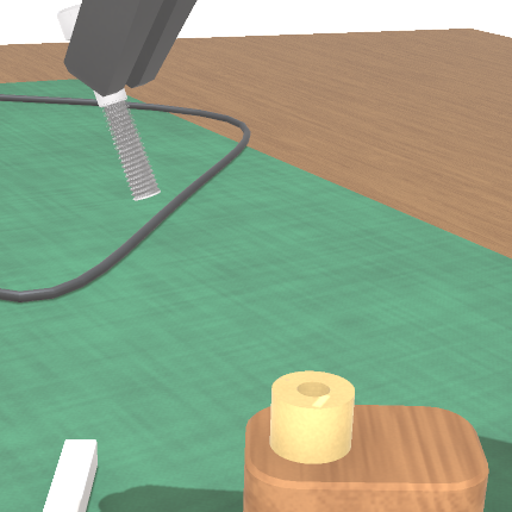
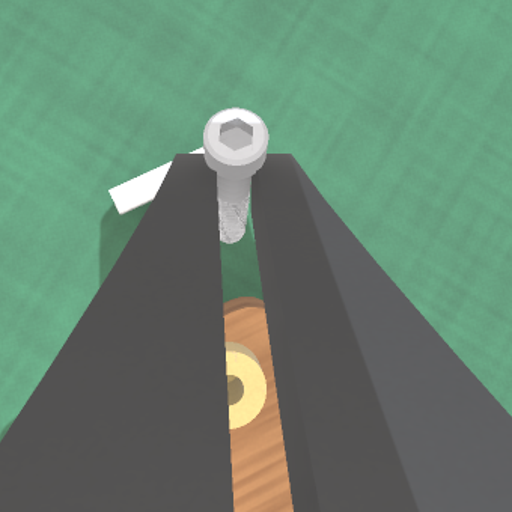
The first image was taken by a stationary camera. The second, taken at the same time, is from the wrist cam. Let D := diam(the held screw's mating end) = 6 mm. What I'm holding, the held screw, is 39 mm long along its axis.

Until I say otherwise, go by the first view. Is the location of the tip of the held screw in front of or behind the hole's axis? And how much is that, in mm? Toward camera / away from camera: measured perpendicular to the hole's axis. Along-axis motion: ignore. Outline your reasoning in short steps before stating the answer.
The first view: leading end at [147, 196], hole at [313, 389]
The second view: leading end at [229, 229], hole at [229, 390]
Let g be the gap along the axis, d the offset away from the first view's camera, and s the offset to the right in the first view
s ≈ -35.0 mm
In the first view it looks 37.7 mm out along the axis: 0.89 g + 0.45 d + 0.04 s = 37.7
In the second view it looks 5.1 mm across the axis (right is positive): 0.96 d + 0.27 s = 5.1
Solving: g = 36.3 mm, d = 15.2 mm
So: Behind, 15.2 mm

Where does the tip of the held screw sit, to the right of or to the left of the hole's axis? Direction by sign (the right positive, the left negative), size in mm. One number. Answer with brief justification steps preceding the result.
Leading end at [147, 196], hole at [313, 389]
Gap along the axis ≈ 36.1 mm
Pushed straight in, it lands at [150, 355]
Its miss has a component of 164.1 px to the left
Scale that way ≈ 4.69 px/mm
Offset = 164.1 / 4.69 = 35.0 mm
So: -35.0

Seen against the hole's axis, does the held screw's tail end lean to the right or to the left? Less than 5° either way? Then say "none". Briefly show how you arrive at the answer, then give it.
Leading end at [147, 196]
30 mm back along its center line: [94, 49]
If it were straight, that would be at [144, 45]
The difference has a component of 53.0 px to the left
At about 5.28 px/mm, that's 53.0 / 5.28 = 10.0 mm
Its tail end leans asin(10.0 / 30) = 19° that way, so its leading end points to the right
So: Left

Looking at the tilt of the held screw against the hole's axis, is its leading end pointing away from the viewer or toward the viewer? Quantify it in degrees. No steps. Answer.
Toward, 9°

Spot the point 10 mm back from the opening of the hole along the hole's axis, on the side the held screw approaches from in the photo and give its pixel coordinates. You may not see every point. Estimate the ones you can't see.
[316, 346]

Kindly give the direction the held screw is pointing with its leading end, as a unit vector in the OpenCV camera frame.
[0.27, 0.91, 0.31]

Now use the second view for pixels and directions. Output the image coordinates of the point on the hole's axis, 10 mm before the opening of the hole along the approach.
[231, 401]

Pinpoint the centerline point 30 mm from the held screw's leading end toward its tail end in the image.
[234, 160]

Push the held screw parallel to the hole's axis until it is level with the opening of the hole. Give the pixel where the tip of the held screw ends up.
[223, 226]

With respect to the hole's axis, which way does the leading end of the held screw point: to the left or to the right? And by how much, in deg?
Right, 1°

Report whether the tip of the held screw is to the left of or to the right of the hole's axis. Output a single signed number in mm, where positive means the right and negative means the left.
-1.6
